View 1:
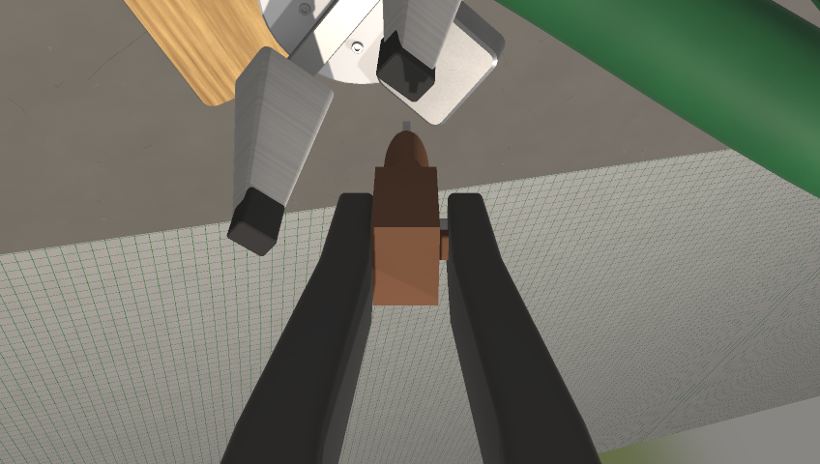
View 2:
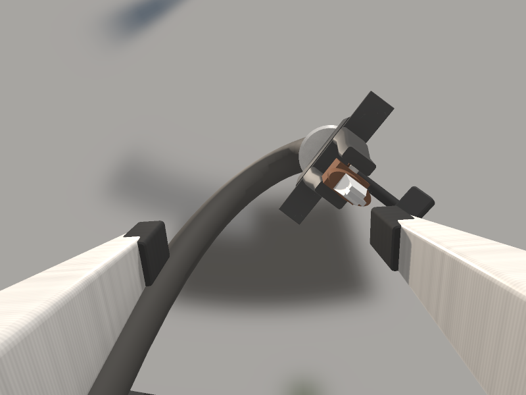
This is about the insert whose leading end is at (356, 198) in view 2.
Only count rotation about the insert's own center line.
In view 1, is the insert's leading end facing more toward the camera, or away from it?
Away
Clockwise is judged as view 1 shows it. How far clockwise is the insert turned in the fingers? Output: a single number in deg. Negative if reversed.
0
